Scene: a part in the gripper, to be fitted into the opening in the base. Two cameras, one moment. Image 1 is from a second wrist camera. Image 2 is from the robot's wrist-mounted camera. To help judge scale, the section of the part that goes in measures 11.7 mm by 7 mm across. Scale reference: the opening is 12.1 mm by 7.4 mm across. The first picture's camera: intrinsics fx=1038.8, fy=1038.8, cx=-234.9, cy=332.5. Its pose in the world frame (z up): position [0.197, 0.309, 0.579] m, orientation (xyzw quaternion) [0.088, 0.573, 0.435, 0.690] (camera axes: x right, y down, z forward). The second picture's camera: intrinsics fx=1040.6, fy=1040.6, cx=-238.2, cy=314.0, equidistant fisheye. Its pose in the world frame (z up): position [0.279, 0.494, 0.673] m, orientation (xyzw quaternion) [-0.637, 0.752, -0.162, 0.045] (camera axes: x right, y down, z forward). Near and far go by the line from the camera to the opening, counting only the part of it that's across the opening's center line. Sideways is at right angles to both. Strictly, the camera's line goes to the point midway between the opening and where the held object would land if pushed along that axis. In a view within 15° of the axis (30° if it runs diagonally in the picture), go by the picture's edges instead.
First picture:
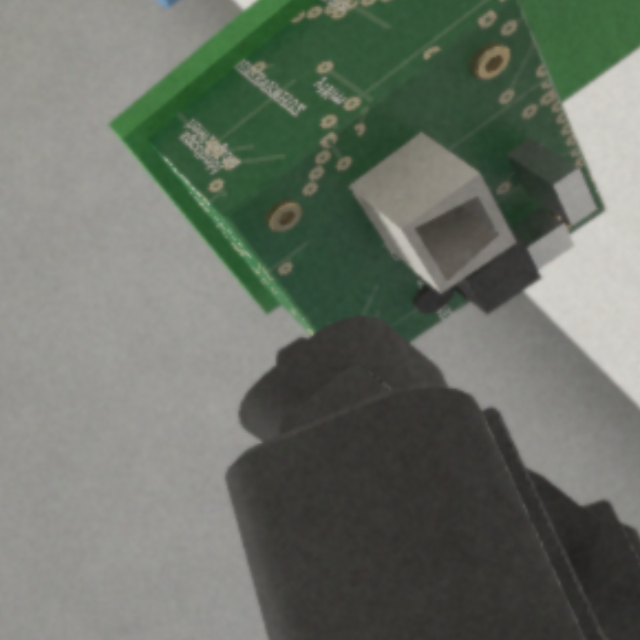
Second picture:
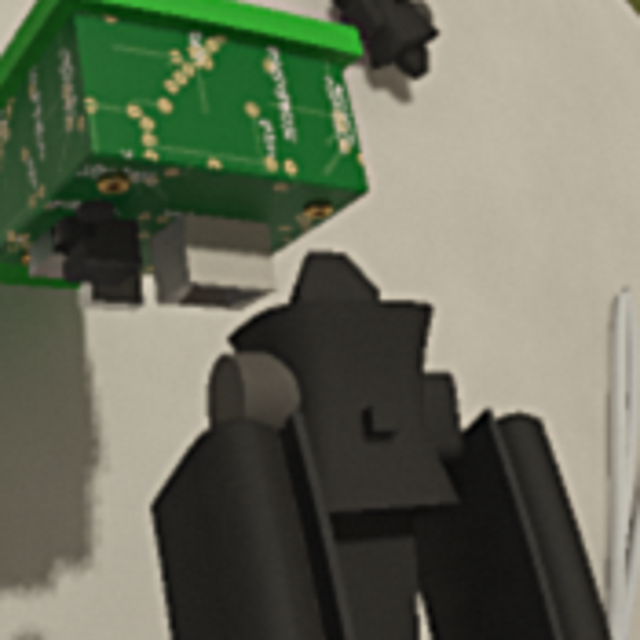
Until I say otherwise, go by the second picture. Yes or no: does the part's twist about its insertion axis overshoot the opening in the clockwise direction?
No
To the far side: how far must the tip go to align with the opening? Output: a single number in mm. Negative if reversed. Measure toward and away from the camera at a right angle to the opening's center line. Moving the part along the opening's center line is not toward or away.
+16
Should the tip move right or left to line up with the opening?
left
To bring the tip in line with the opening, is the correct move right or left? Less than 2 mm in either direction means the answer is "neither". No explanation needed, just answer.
left
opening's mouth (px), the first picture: [459, 236]
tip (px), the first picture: [298, 350]
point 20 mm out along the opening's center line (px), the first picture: [592, 340]
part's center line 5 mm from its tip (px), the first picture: [322, 376]
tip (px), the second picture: [320, 255]
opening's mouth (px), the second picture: [216, 297]
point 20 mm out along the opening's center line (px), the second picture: [230, 437]
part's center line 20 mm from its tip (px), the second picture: [342, 414]
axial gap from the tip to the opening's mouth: 2 mm
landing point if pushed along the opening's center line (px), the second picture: [318, 242]
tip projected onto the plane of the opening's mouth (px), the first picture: [290, 341]
